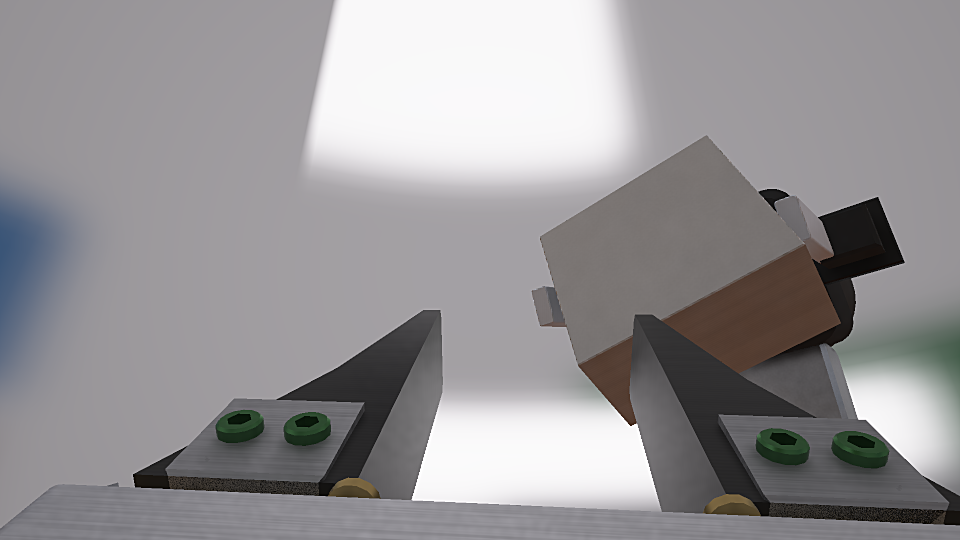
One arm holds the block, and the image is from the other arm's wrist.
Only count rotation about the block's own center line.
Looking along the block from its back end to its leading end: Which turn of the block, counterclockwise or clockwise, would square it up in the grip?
counterclockwise
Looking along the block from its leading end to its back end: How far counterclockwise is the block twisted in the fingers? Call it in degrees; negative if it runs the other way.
18
